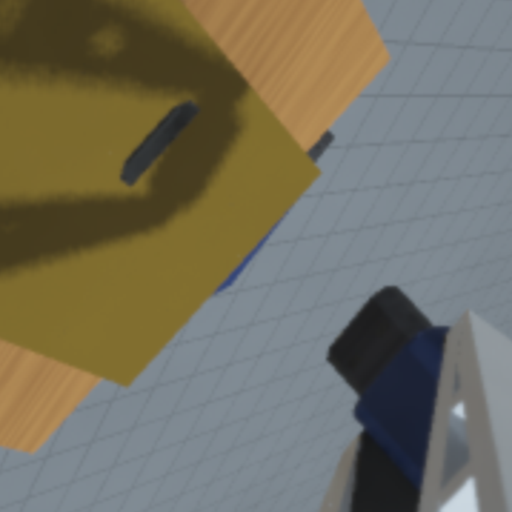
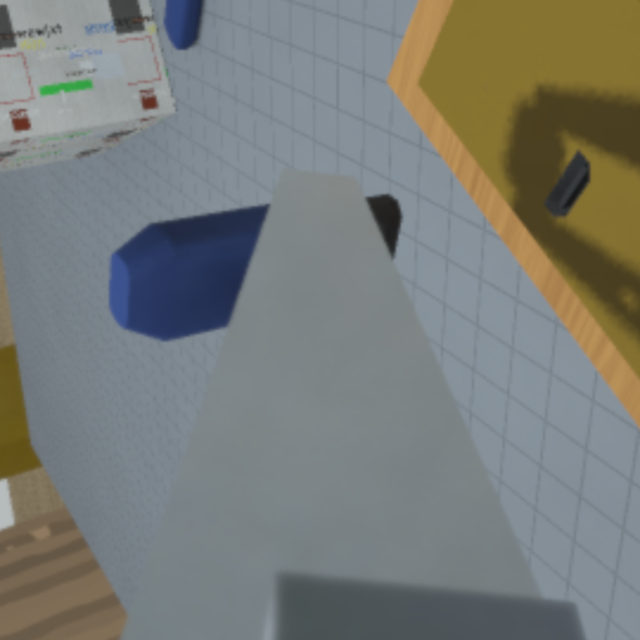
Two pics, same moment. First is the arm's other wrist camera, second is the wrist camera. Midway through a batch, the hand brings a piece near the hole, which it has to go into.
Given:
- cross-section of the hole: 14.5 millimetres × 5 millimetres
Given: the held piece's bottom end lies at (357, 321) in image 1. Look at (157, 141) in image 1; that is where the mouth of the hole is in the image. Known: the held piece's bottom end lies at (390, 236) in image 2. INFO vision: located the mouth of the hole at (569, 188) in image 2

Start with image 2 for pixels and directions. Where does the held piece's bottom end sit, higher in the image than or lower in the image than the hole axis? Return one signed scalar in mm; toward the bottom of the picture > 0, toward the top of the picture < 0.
0.2
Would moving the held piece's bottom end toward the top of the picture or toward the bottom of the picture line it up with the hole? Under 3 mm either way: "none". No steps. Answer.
none
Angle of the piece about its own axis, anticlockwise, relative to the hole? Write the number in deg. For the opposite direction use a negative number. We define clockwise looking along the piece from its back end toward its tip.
21
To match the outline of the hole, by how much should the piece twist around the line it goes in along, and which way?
Clockwise, 21°.
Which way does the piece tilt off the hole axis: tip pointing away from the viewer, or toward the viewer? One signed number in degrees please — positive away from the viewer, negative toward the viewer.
5
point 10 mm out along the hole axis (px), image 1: (203, 183)
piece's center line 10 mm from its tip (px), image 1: (404, 374)
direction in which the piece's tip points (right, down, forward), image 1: [-0.65, -0.72, 0.24]
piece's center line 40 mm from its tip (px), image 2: (175, 279)
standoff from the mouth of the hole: 41.0 mm
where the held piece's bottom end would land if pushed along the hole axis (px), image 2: (569, 189)
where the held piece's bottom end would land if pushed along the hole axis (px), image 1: (157, 140)
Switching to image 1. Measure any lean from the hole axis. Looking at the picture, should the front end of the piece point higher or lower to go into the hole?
lower
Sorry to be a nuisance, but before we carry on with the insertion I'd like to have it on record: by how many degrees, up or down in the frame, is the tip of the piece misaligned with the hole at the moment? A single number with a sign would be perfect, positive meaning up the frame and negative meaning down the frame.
+5°
